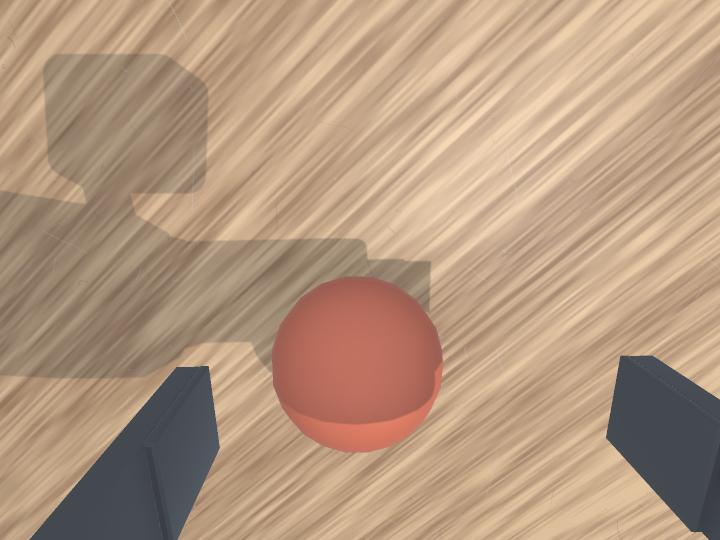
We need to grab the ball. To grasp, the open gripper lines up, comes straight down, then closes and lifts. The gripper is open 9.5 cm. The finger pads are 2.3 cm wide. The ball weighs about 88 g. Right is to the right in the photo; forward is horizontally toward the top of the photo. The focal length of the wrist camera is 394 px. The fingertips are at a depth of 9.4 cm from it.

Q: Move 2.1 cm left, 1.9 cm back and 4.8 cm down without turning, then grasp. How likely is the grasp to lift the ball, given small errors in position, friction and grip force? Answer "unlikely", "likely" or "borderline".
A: borderline

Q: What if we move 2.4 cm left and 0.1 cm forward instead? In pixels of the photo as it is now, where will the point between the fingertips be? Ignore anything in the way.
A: (312, 398)

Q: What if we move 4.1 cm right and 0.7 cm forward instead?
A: (588, 375)

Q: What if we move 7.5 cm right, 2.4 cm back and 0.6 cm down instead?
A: (680, 465)

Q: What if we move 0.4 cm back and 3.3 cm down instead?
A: (398, 351)

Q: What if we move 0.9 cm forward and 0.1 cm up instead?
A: (416, 369)

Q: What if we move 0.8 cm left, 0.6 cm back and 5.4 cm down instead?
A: (371, 331)

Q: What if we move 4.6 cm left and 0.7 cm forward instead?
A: (219, 379)

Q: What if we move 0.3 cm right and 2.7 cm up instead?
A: (457, 495)
